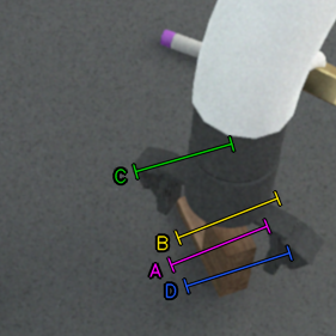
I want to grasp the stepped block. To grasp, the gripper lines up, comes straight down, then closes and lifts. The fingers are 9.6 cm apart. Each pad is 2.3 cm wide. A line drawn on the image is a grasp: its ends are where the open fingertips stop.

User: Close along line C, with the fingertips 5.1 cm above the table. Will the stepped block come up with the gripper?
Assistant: No
